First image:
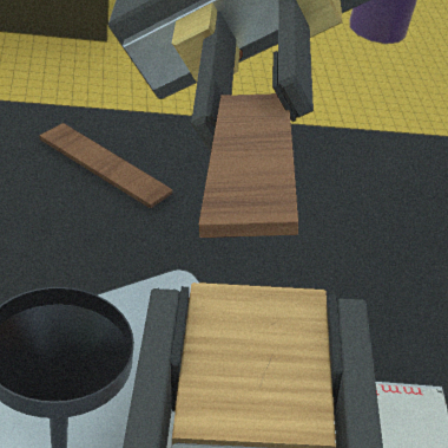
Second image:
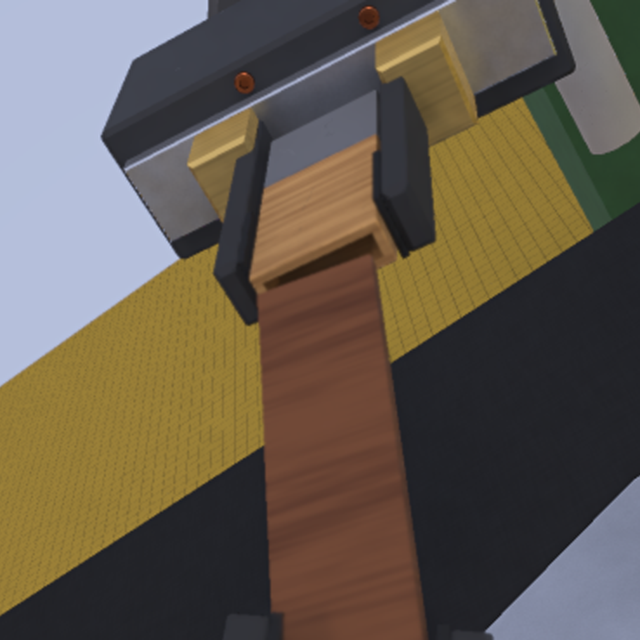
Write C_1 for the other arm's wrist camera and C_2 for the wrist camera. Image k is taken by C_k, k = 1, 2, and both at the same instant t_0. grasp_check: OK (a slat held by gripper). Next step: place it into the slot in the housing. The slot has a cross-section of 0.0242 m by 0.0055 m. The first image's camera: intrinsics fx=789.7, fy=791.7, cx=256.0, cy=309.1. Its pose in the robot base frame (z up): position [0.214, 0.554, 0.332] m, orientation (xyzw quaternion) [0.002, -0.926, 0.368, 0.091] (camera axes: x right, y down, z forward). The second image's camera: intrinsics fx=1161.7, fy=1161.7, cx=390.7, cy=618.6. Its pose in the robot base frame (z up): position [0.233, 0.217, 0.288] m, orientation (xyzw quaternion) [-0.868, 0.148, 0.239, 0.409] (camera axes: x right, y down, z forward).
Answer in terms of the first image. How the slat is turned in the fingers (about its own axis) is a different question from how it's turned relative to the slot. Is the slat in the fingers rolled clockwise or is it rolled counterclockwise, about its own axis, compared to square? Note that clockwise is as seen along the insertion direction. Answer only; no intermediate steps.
counterclockwise
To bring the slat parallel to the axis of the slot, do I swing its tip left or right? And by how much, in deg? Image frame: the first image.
0°
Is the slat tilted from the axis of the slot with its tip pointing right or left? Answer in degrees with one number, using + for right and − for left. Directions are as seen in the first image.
0
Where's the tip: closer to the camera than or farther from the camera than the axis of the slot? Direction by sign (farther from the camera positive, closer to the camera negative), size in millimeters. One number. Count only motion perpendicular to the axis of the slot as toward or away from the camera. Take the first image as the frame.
-6
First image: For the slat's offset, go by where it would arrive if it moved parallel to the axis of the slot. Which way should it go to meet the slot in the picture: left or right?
Right
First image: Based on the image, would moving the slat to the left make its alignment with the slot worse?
Yes
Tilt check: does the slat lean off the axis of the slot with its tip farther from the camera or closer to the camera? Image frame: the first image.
closer
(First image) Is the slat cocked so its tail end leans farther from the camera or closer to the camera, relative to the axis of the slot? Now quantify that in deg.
12° farther
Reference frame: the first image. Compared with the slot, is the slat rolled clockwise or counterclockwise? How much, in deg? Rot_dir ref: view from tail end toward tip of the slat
5° clockwise
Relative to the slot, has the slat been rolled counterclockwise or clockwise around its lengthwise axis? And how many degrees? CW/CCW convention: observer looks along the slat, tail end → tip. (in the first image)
5° clockwise
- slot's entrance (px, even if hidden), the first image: (257, 301)
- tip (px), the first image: (248, 229)
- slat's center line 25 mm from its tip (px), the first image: (250, 186)
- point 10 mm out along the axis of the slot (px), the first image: (258, 271)
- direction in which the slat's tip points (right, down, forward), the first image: [-0.01, 0.52, -0.85]
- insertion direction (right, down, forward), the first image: [-0.02, 0.68, -0.73]
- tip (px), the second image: (316, 280)
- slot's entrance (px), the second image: (322, 270)
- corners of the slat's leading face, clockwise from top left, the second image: (257, 293), (370, 253), (376, 267), (265, 307)
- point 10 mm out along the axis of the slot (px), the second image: (321, 295)
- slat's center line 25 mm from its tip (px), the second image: (325, 375)
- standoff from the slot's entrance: 17 mm
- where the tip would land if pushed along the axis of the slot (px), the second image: (320, 237)
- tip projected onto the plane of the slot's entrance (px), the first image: (246, 279)
